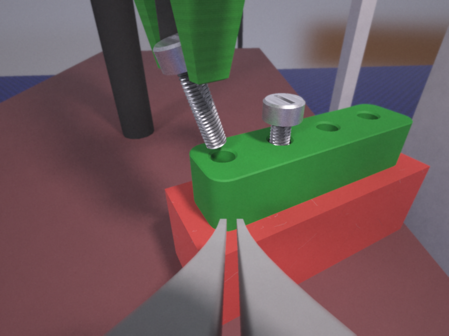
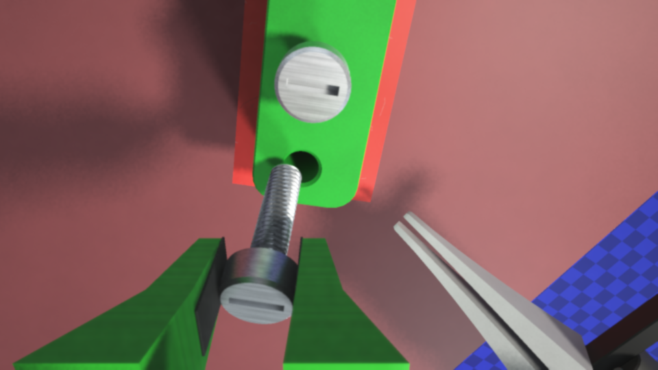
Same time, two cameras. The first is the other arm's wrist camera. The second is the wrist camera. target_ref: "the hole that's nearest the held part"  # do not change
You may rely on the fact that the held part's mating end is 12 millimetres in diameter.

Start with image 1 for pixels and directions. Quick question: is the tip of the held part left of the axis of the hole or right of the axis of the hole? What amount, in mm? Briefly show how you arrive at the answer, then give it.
Tip at [216, 143], hole at [222, 154]
Gap along the axis ≈ 5.1 mm
Pushed straight in, it lands at [216, 151]
Its miss has a component of 5.8 px left
Scale that way ≈ 1.83 px/mm
Offset = 5.8 / 1.83 = 3.2 mm
Answer: left, 3.2 mm
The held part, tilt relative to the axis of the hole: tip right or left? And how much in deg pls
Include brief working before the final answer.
Tip at [216, 143]
50 mm back along its center line: [181, 50]
If it were straight, that would be at [212, 42]
The difference has a component of 30.8 px left
At about 2.29 px/mm, that's 30.8 / 2.29 = 13.4 mm
Its tail end leans asin(13.4 / 50) = 16° that way, so its tip points right
Answer: right, 16 degrees
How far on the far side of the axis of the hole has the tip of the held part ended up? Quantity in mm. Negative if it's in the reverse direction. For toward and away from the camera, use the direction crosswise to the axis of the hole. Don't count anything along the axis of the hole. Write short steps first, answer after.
Image 1: tip at [216, 143], hole at [222, 154]
Image 2: tip at [286, 175], hole at [300, 168]
Let g be the gap along the axis, d the offset away from image 1's camera, and s the offset to the right in image 1
s ≈ -3.2 mm
In image 1 it looks 6.4 mm out along the axis: 0.86 g + 0.5 d + 0.01 s = 6.4
In image 2 it looks -5.1 mm across the axis (right is positive): -0.9 d + 0.44 s = -5.1
Solving: g = 5.1 mm, d = 4.1 mm
Answer: 4.1
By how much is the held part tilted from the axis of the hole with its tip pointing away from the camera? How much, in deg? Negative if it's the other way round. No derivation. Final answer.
5
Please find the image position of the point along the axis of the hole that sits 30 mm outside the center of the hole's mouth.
[221, 100]
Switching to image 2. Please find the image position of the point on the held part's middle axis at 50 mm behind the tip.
[260, 288]
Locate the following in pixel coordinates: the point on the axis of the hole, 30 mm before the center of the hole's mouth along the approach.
[295, 207]
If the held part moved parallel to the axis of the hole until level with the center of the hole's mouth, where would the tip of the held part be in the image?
[287, 169]
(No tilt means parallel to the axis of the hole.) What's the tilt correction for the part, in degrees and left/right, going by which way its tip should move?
2° left
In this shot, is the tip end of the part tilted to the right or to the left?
It's tilted to the right.
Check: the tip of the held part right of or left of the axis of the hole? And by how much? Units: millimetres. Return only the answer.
left, 5.1 mm
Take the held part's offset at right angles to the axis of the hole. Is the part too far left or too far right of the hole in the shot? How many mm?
Left, 5.1 mm
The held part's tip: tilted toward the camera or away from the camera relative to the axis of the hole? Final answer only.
toward
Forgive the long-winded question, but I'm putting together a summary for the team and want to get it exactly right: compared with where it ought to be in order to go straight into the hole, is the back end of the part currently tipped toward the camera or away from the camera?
Away
